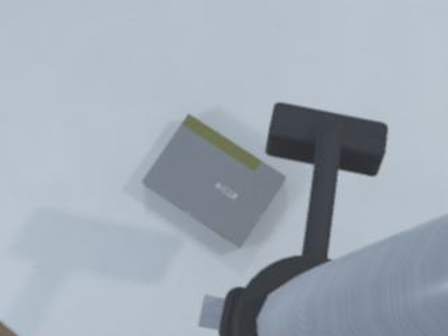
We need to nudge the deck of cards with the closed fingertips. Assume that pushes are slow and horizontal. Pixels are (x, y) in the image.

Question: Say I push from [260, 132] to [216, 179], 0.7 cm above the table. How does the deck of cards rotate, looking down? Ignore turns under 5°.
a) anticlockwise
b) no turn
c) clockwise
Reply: b
